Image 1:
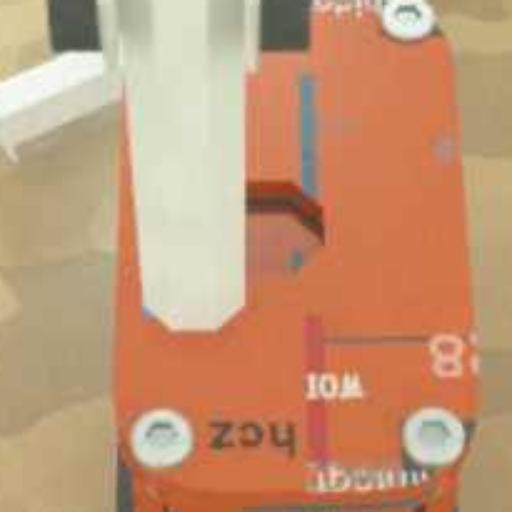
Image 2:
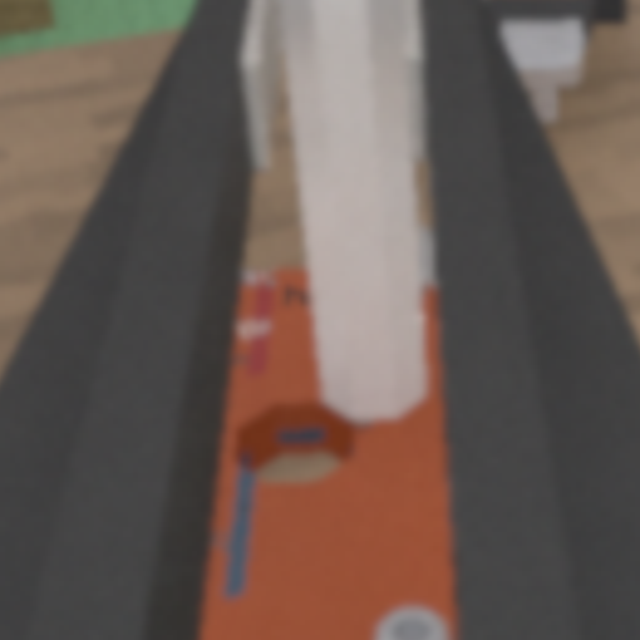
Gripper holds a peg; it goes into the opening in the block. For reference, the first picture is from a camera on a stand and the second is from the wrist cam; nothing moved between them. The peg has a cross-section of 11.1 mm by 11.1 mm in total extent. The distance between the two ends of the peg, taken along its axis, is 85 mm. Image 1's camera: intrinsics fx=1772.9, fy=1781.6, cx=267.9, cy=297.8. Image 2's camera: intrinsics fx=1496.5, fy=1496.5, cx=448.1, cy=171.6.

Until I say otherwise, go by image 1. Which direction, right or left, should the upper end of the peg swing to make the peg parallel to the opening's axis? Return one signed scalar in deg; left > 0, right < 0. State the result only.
0
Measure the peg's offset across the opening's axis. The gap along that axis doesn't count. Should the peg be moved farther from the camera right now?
Yes
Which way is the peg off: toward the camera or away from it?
Toward the camera, 8.0 mm.
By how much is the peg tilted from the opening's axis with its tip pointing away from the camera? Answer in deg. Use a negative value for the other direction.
-5
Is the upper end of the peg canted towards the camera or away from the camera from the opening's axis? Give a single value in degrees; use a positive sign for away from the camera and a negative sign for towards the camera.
5
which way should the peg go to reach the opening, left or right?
right
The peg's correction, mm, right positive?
8.5 mm
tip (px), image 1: (194, 288)
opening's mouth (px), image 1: (269, 227)
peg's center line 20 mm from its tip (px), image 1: (189, 177)
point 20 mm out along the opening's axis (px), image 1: (270, 126)
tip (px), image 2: (374, 383)
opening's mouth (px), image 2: (295, 441)
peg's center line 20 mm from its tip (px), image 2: (362, 238)
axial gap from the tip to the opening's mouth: 0.6 mm
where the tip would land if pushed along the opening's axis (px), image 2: (375, 387)
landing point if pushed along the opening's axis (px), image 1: (194, 290)
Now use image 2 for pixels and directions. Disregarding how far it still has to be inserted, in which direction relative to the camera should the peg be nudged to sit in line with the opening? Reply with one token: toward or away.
toward
